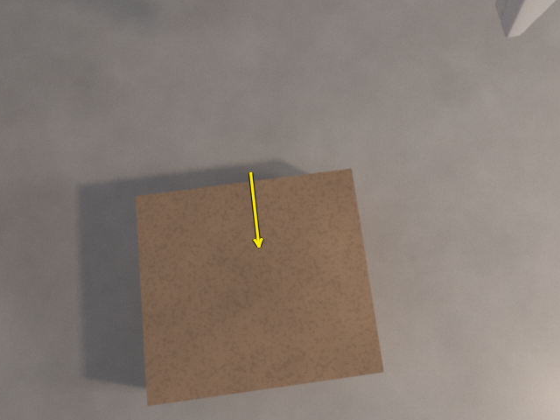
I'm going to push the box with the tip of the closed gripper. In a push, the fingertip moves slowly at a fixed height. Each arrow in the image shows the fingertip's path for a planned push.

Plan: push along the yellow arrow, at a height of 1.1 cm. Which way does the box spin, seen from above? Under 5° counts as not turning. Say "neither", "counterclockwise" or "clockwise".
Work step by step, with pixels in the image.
The push goes from [250, 173] to [258, 246].
In the image, it goes mostly down.
The center of mass is at [260, 285].
The push's line passes through the center of mass.
Pushing down, through the center of mass, slides it with almost no turn.
Answer: neither
